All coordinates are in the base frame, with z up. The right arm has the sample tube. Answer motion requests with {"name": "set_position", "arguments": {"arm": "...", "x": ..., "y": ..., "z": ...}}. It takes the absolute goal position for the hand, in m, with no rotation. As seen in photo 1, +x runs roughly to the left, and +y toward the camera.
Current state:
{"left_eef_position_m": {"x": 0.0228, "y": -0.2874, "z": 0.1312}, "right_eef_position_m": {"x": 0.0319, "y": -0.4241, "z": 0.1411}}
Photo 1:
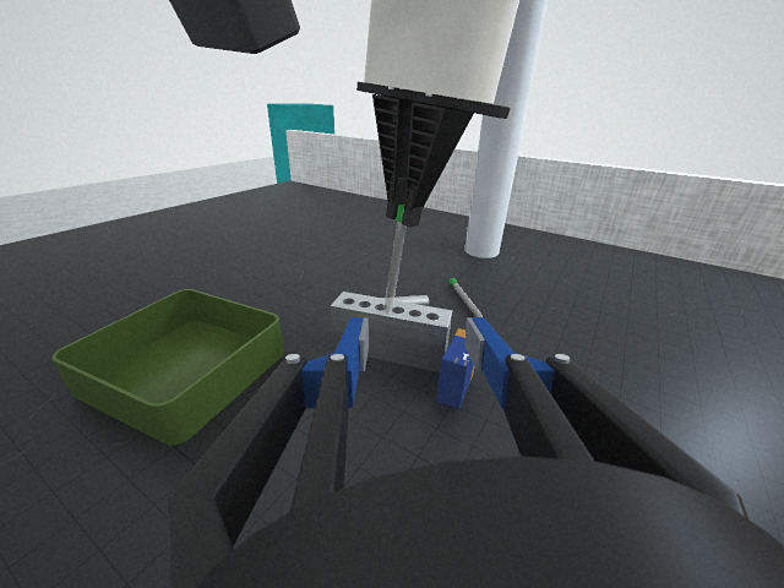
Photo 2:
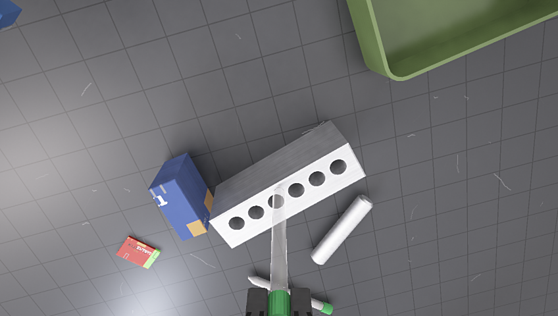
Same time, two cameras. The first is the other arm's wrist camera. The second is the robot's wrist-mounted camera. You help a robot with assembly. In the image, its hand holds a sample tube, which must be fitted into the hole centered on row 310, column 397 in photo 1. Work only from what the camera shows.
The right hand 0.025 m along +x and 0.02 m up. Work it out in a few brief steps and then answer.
Now at {"x": 0.0319, "y": -0.4241, "z": 0.1411}
Move by {"x": 0.0250, "y": 0.0000, "z": 0.0200}
x: 0.0319 + 0.0250 = 0.0569
y: -0.4241 + 0.0000 = -0.4241
z: 0.1411 + 0.0200 = 0.1611
Answer: {"name": "set_position", "arguments": {"arm": "right", "x": 0.0569, "y": -0.4241, "z": 0.1611}}
